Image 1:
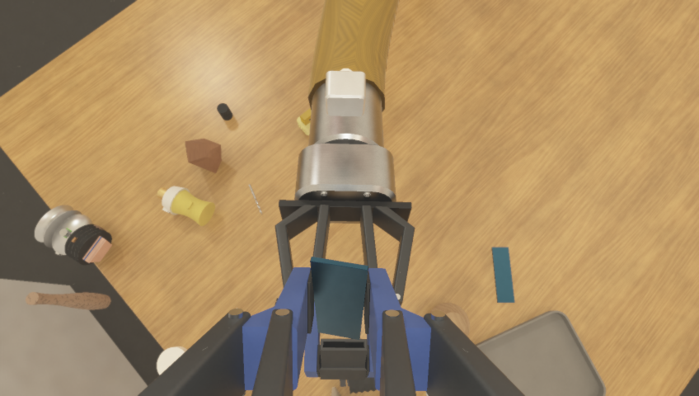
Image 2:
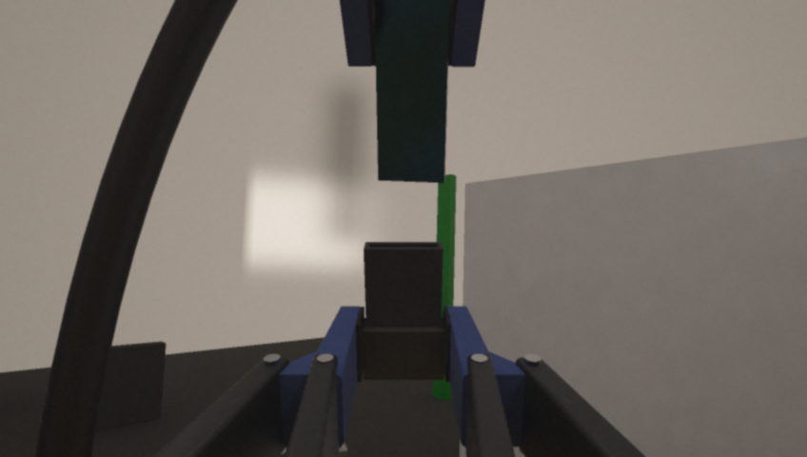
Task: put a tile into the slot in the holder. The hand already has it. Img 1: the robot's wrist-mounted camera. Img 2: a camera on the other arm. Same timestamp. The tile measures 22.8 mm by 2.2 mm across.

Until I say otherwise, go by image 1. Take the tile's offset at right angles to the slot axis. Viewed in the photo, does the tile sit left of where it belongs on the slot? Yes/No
Yes
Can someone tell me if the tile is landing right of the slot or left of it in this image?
It's landing left of it.
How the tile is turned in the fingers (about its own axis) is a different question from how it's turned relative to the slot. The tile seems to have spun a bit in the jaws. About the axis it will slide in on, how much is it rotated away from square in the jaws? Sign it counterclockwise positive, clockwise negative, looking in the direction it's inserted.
-9.8°
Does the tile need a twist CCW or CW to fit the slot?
It needs a 9.8° twist CCW.
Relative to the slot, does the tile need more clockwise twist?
No.
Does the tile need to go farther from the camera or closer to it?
Farther from the camera, by 2.7 mm.
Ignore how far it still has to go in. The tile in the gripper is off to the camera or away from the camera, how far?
To the camera, 2.7 mm.
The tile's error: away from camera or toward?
Toward the camera.
